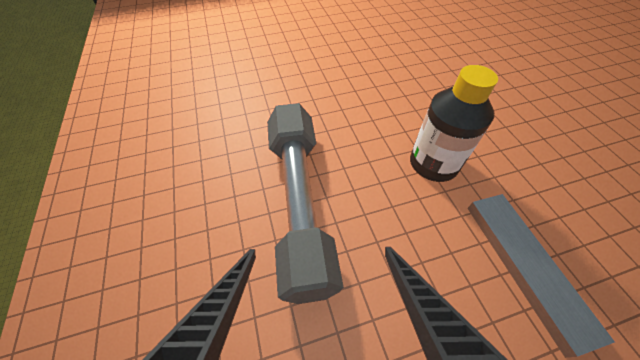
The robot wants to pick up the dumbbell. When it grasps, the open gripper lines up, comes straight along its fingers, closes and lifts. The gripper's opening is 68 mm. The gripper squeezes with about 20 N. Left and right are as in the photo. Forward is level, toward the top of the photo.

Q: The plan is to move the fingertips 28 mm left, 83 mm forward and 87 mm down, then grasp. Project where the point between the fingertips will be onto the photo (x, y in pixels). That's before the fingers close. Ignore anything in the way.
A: (290, 201)

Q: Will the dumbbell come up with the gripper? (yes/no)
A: yes
